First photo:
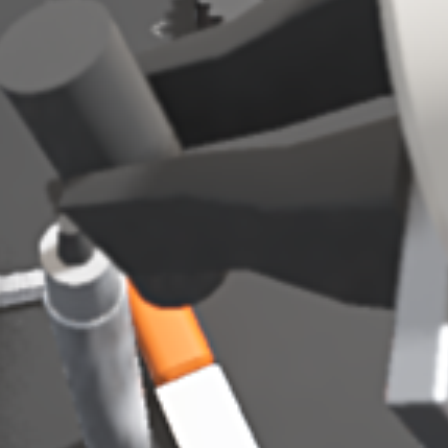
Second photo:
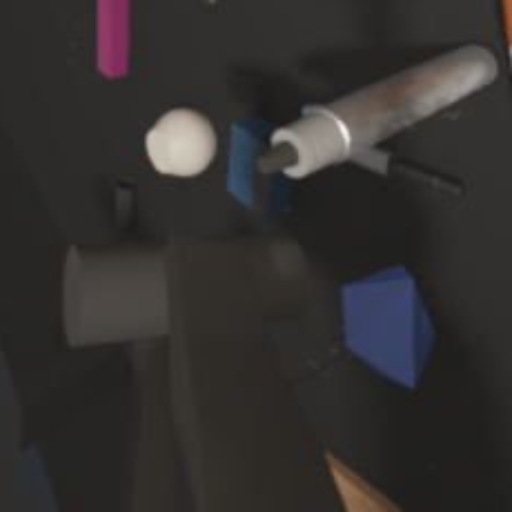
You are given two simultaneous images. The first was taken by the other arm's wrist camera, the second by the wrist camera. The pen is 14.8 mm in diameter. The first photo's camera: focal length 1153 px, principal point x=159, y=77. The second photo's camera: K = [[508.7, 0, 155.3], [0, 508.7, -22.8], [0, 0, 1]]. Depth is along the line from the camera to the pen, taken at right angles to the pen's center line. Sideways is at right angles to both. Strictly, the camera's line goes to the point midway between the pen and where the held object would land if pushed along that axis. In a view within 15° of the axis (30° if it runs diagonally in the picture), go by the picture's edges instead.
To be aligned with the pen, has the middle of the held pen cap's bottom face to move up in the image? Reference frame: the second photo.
yes
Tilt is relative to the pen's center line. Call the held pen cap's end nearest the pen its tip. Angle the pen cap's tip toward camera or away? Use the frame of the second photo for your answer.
away
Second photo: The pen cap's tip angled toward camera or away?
toward
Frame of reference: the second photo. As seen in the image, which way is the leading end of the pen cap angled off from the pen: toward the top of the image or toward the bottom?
bottom
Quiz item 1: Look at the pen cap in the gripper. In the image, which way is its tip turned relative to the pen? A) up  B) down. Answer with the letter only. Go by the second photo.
B
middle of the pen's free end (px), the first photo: x=70, y=222
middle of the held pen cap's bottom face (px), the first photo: x=182, y=265
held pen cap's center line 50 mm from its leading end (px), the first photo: x=57, y=53
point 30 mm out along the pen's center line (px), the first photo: x=49, y=127
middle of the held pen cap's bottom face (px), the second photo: x=288, y=273
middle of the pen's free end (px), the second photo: x=263, y=165
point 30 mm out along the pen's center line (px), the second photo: x=173, y=208
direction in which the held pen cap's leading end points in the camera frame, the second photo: [0.93, 0.12, 0.34]
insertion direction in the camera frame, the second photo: [0.82, -0.14, 0.55]
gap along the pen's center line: 8.8 mm
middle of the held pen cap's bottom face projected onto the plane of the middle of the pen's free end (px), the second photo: x=313, y=257
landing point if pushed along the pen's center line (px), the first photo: x=183, y=289
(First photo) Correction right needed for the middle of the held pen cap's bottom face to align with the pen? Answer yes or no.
no
